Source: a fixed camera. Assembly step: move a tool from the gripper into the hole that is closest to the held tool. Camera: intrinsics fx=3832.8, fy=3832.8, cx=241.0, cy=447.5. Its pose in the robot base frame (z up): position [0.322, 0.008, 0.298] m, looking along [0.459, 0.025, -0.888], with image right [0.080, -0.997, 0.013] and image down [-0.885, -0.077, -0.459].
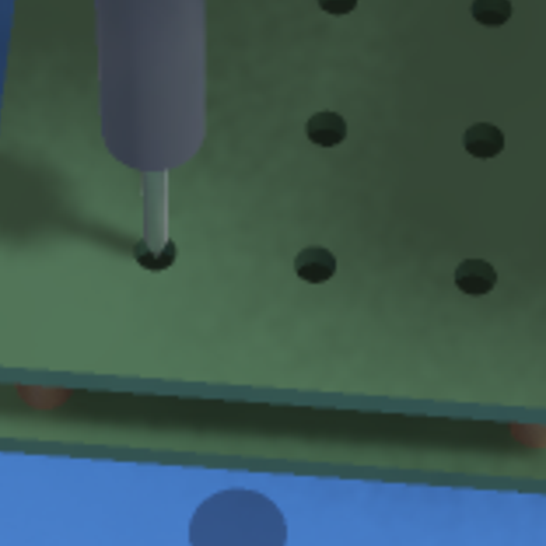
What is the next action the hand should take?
It's lined up and straight, so slide it straight in.
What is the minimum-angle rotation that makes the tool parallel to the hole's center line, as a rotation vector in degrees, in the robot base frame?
[0, 0, 0]
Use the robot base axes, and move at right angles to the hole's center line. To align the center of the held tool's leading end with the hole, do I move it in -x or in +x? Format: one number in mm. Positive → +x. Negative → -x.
0.4
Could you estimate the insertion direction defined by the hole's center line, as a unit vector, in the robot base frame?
[0.00, 0.00, -1.00]
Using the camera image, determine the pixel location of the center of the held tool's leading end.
[156, 256]
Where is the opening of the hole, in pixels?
[155, 252]
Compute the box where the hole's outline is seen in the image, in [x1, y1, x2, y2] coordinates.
[134, 234, 176, 270]
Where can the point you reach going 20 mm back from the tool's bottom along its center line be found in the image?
[153, 130]
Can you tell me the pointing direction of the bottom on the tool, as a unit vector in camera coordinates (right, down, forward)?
[-0.01, 0.46, 0.89]
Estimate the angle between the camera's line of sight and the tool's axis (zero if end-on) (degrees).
30°
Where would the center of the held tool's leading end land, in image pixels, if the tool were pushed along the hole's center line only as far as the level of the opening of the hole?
[156, 256]
